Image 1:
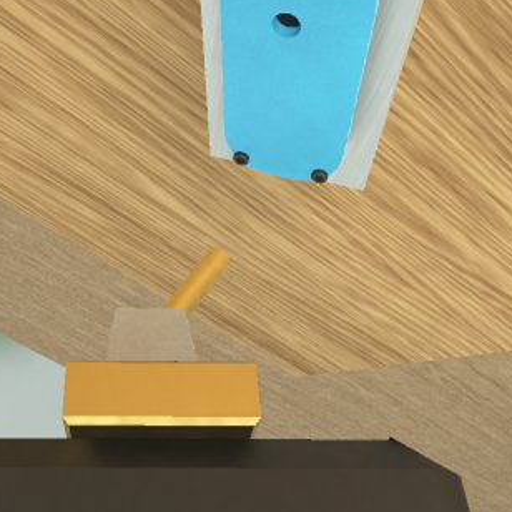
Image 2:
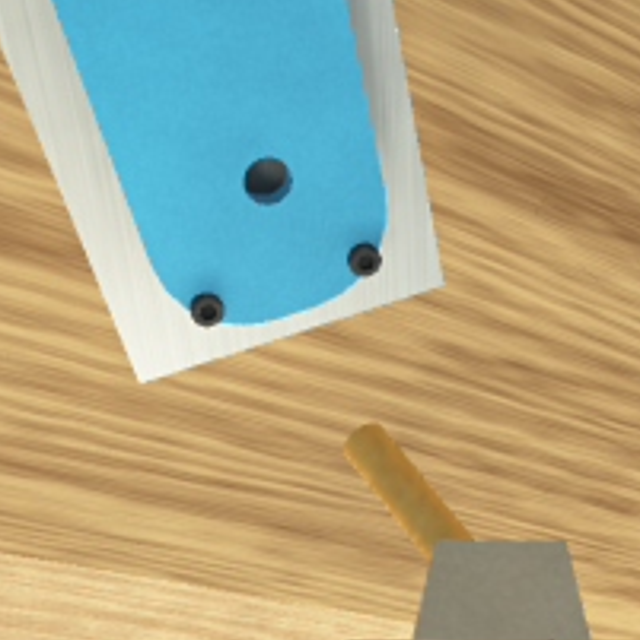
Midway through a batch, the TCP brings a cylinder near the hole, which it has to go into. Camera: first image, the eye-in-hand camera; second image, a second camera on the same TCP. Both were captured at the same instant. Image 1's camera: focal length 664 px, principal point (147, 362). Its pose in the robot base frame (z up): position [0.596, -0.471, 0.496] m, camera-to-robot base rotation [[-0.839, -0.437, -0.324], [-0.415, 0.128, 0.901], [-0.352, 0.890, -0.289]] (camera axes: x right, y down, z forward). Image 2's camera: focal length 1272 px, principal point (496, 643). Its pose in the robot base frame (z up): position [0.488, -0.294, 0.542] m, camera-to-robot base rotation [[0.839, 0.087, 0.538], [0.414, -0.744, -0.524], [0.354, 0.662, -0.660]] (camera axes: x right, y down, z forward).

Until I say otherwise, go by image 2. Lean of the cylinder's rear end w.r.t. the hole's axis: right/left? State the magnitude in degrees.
Right, 9 degrees

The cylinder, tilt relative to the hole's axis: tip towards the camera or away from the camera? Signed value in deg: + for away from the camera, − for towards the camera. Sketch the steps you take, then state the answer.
Tip at (364, 441)
10 mm back along its center line: (413, 502)
If it were straight, that would be at (391, 495)
The difference has a component of 19.6 px away from the camera
At about 7.33 px/mm, that's 19.6 / 7.33 = 2.7 mm
Its rear end leans asin(2.7 / 10) = 16° that way, so its tip points towards the camera
So: -16

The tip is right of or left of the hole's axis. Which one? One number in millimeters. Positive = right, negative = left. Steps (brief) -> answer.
Tip at (364, 441), hole at (268, 181)
Gap along the axis ≈ 63.6 mm
Pushed straight in, it lands at (235, 191)
Its miss has a component of 33.6 px left
Scale that way ≈ 7.08 px/mm
Offset = 33.6 / 7.08 = 4.7 mm
So: -4.7
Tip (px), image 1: (219, 257)
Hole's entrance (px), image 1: (286, 25)
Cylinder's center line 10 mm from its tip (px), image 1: (194, 289)
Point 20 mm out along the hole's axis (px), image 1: (260, 90)
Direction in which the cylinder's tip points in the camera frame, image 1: [0.56, -0.70, 0.44]
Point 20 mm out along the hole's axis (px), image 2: (304, 245)
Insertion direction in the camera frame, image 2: [-0.35, -0.66, 0.66]
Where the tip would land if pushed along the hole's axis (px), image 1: (306, 29)

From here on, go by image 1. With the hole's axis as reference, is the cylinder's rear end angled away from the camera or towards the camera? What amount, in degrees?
Towards, 11 degrees
